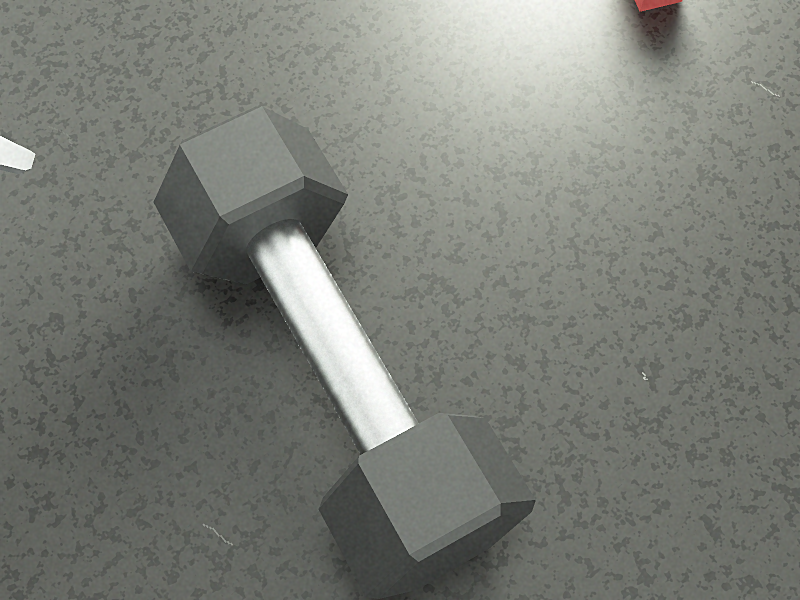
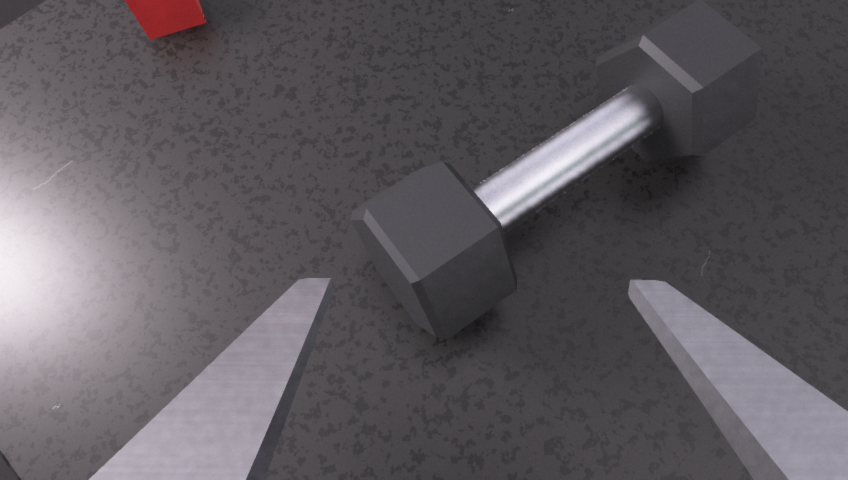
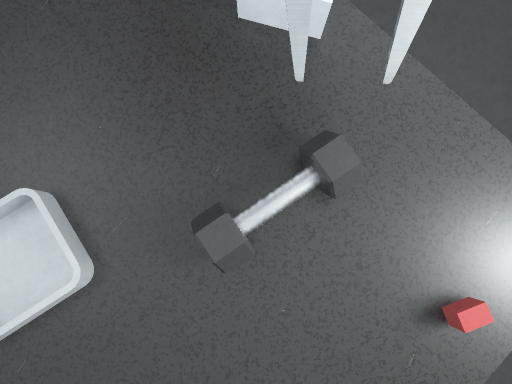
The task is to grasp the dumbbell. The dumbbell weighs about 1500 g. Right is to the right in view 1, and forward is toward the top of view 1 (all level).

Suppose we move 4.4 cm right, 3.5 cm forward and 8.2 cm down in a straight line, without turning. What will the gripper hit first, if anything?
The dumbbell
